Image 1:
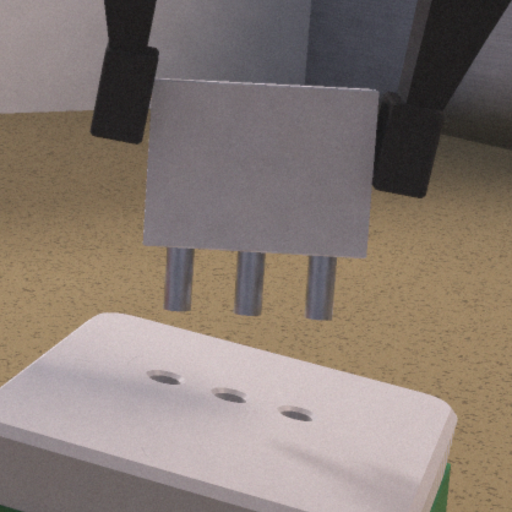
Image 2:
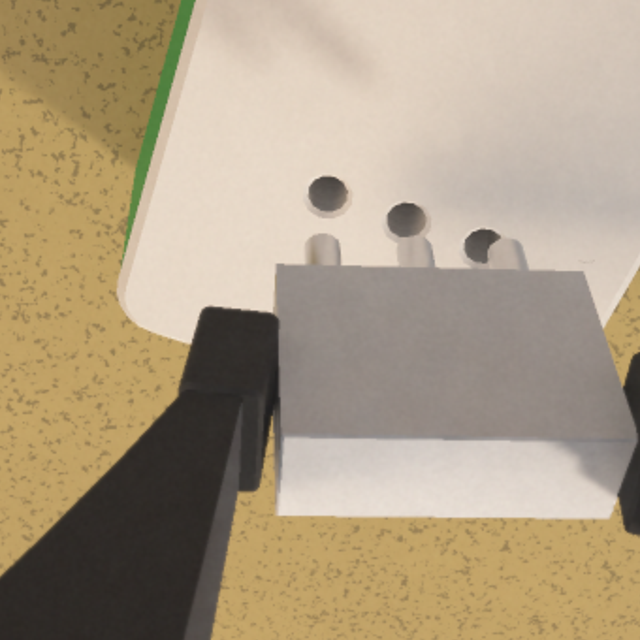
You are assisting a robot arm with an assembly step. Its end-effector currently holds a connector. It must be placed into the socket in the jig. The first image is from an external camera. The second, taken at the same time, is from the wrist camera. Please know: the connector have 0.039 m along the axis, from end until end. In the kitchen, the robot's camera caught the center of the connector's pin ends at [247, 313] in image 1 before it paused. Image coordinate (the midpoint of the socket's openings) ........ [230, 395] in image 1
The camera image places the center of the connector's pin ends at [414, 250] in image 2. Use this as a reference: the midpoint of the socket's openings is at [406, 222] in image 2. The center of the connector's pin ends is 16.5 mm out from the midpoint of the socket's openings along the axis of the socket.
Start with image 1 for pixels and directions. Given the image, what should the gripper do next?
Tilt the connector's tail end 8 degrees right and 7 degrees toward the camera, pivoting on its leading end. Twist it 14 degrees clockwise, as seen from its tail end. Shift the connector 5 mm away from the camera. Then guide it straight in.
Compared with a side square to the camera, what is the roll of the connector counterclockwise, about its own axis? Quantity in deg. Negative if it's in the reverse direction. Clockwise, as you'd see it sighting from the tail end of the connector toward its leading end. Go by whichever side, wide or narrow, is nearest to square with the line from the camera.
4
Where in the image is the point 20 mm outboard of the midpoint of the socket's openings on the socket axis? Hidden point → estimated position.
[254, 287]
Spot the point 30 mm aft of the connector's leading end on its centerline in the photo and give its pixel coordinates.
[259, 138]
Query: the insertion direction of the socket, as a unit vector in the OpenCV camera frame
[-0.17, 0.95, 0.27]
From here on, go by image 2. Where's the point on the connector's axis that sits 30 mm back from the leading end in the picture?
[442, 417]
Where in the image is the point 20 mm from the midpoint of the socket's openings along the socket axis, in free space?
[404, 296]
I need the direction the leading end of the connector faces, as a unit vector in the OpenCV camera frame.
[-0.04, -0.68, 0.73]
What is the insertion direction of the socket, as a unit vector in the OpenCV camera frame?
[0.08, -0.57, 0.82]
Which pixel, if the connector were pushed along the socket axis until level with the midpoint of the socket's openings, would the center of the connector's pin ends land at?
[414, 191]
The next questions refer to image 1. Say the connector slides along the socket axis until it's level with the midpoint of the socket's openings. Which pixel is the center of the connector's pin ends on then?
[228, 403]
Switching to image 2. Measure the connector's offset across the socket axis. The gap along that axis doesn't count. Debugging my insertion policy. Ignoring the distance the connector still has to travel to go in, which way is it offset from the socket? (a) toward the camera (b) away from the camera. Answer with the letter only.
a
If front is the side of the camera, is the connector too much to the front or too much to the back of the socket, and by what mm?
Too much to the front, 5 mm.
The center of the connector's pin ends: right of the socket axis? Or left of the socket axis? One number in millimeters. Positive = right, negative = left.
1
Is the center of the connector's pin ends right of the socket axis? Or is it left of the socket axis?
right
